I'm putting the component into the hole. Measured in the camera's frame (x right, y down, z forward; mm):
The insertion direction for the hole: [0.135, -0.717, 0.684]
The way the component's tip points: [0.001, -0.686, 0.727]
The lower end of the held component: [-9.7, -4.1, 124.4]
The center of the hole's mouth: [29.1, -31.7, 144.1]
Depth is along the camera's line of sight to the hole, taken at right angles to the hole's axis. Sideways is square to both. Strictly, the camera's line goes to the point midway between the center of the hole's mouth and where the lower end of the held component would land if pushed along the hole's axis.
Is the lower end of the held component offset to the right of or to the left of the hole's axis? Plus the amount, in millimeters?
left, 33.6 mm

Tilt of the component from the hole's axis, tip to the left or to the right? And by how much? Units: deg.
left, 8°

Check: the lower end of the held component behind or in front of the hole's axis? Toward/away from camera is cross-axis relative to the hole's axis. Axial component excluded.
behind

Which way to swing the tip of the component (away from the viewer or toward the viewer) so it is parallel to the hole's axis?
toward
